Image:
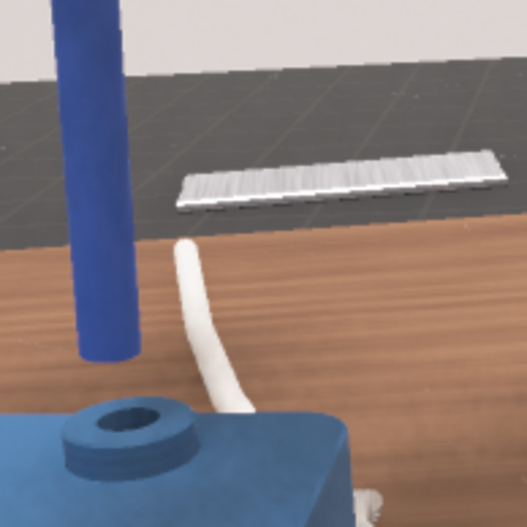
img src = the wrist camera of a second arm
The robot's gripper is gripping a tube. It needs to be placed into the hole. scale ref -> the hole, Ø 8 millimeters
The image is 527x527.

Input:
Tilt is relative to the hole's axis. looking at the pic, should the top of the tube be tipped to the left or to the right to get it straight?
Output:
left
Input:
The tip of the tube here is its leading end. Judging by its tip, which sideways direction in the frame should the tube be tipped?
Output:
Right
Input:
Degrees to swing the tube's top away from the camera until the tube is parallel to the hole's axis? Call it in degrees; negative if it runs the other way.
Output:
+4
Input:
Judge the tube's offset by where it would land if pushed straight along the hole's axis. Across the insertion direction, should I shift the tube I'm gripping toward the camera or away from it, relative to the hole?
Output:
I should shift it away from the camera.
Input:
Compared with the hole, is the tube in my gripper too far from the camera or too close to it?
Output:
It's too close to the camera.
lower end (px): (110,351)
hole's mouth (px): (128,419)
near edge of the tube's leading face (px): (111,363)
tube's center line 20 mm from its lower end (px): (99,194)
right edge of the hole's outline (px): (159,415)
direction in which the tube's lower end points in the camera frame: [0.00, 0.93, 0.37]
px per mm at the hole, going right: 8.0
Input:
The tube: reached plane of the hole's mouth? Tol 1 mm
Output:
no
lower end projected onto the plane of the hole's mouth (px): (120,428)
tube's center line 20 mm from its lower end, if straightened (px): (88,192)
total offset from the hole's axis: 3 mm
